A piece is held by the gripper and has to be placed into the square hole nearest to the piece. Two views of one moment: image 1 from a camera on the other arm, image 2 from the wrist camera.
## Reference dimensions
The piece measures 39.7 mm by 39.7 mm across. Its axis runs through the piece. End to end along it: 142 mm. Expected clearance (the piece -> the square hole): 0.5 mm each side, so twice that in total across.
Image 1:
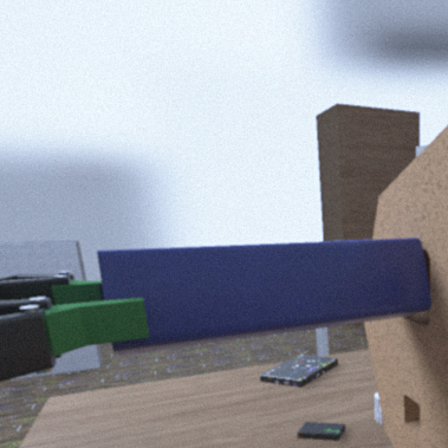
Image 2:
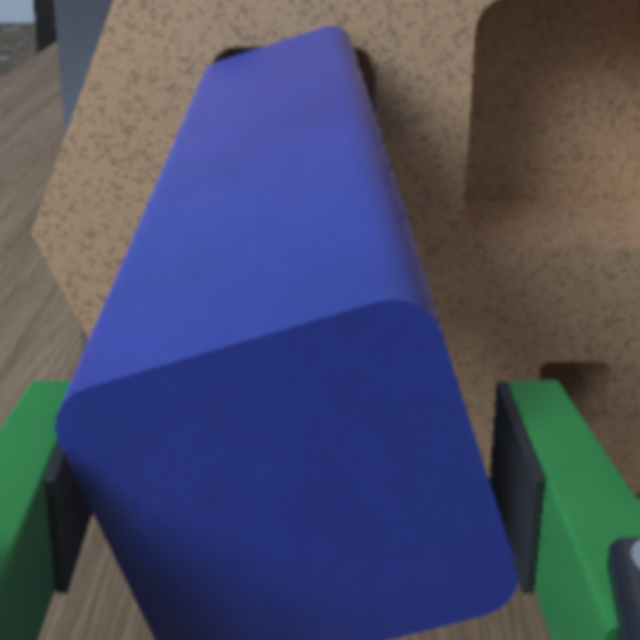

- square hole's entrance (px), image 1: (410, 284)
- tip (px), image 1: (409, 279)
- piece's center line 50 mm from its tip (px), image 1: (324, 287)
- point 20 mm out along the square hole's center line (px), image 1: (378, 287)
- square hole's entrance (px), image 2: (294, 126)
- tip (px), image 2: (294, 115)
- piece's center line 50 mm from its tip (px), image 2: (294, 185)
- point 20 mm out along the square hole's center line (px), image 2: (293, 151)
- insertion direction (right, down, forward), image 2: [0.00, -0.29, 0.96]
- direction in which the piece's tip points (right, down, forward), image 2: [0.00, -0.29, 0.96]
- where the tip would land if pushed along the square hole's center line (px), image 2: (294, 114)
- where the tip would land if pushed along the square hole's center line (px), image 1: (410, 279)
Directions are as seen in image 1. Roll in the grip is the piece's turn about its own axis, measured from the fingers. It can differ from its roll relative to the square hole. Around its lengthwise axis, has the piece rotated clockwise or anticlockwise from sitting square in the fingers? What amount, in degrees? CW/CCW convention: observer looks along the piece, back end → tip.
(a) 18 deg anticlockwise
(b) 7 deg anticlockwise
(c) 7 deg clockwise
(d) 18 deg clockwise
a
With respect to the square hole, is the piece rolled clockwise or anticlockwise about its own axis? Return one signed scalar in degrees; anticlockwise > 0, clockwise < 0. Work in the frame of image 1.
18
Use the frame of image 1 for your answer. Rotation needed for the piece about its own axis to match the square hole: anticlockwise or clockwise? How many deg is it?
clockwise, 18 deg
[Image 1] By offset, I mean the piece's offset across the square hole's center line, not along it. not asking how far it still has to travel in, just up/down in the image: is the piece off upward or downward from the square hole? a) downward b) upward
b
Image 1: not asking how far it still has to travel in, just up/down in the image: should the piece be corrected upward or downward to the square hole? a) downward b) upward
a
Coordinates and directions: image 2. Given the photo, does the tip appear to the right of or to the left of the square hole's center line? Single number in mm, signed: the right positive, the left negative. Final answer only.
0.1
